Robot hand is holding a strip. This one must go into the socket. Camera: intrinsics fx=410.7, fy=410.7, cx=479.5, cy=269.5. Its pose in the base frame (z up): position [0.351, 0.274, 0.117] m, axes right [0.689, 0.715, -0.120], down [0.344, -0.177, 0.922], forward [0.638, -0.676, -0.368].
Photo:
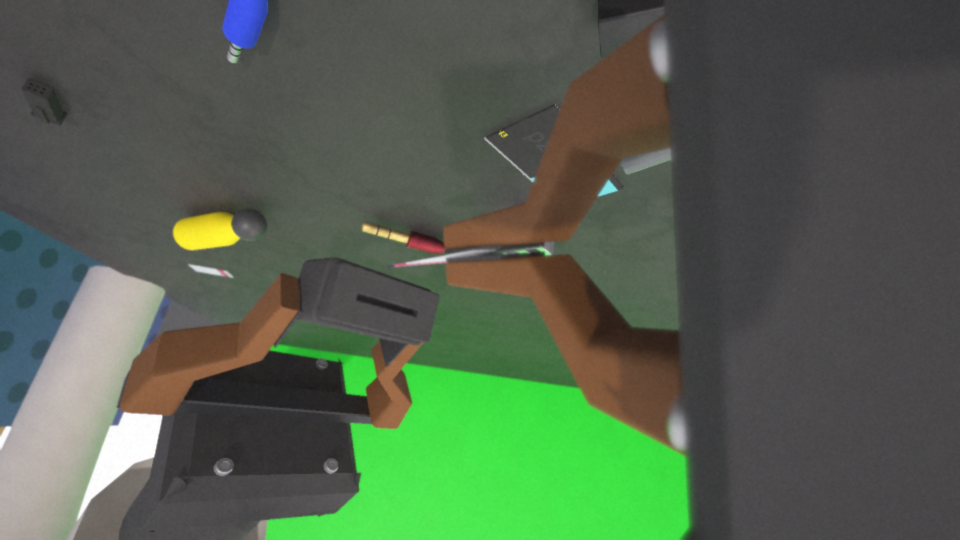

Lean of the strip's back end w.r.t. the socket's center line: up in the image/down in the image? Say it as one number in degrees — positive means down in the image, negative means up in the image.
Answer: -3

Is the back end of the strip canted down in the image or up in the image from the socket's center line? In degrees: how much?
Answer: up, 3 deg

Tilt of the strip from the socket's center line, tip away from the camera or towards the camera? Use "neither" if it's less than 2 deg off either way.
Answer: away

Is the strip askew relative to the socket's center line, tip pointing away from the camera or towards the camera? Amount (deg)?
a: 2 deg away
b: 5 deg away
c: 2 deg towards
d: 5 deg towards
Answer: b

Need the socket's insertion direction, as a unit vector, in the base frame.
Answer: [0.00, -0.99, -0.17]

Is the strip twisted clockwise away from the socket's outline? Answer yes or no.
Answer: No

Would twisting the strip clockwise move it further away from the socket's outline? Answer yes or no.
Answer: No

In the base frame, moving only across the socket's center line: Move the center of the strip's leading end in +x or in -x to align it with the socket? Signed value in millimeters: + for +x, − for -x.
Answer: 1

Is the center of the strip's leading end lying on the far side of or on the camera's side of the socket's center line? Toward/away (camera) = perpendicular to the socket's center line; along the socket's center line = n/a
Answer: far side

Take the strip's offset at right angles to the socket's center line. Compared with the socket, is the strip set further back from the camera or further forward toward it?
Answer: Further back

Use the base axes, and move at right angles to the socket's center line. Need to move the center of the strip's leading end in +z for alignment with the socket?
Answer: yes

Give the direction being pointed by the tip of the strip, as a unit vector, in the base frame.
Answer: [0.11, -0.98, -0.15]
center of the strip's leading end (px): [419, 264]
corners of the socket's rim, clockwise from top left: [358, 292], [418, 310], [417, 316], [356, 299]
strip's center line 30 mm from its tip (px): [491, 252]
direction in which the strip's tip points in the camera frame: [-0.61, 0.07, 0.79]
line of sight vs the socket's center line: 31 deg
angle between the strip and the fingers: 6 deg
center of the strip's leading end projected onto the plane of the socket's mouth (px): [397, 265]
